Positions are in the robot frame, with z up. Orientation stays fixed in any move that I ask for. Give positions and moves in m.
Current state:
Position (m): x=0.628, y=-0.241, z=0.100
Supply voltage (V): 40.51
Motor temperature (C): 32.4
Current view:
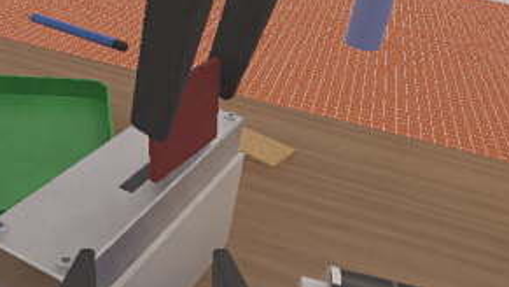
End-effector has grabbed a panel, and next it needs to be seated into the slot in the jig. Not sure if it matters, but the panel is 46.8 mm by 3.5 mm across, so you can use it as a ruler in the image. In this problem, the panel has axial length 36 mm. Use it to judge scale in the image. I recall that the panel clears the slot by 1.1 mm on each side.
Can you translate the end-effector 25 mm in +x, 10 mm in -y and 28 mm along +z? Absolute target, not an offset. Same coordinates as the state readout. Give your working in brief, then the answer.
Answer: Now at x=0.628, y=-0.241, z=0.100
Move by x=0.025, y=-0.010, z=0.028
x: 0.628 + 0.025 = 0.653
y: -0.241 - 0.010 = -0.251
z: 0.100 + 0.028 = 0.128
Answer: x=0.653, y=-0.251, z=0.128
